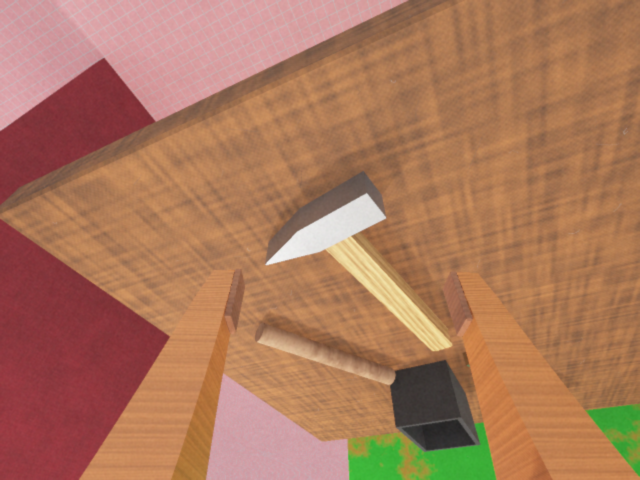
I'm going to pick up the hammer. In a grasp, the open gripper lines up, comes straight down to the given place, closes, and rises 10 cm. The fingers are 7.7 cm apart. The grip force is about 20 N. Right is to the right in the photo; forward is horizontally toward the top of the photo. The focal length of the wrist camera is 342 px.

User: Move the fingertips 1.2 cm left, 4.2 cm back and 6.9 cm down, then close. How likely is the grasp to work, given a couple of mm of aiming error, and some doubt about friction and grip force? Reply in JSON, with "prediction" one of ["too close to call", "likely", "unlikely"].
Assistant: {"prediction": "likely"}

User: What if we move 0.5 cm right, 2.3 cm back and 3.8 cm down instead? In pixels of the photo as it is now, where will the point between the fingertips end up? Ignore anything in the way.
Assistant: (349, 247)

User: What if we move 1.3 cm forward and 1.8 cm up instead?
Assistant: (349, 297)

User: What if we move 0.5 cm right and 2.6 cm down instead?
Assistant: (352, 231)

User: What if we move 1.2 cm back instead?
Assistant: (343, 297)
